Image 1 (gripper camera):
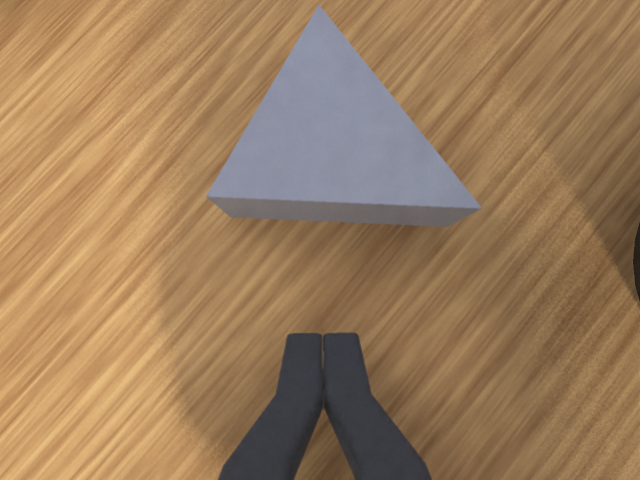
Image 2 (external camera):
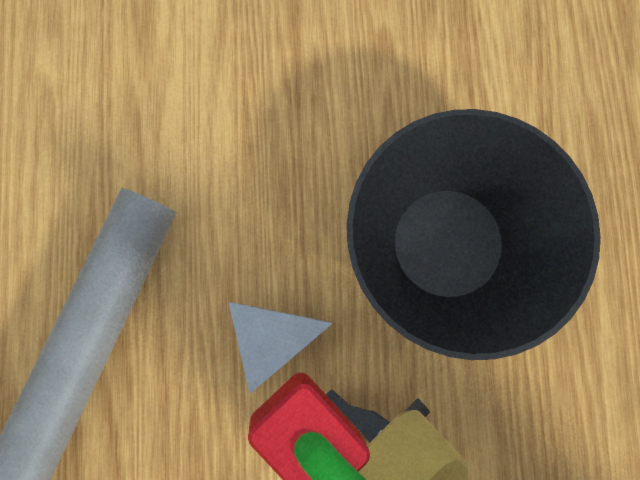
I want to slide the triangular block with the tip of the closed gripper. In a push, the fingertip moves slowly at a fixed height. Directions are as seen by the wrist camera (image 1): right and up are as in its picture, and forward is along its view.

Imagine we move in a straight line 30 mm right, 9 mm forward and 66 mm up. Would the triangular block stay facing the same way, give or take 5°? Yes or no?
No

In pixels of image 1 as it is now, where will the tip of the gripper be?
(423, 115)

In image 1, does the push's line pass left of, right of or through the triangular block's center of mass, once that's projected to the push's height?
Right of it

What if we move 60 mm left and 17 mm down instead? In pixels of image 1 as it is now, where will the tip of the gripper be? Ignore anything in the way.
(105, 407)

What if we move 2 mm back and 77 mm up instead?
(322, 60)
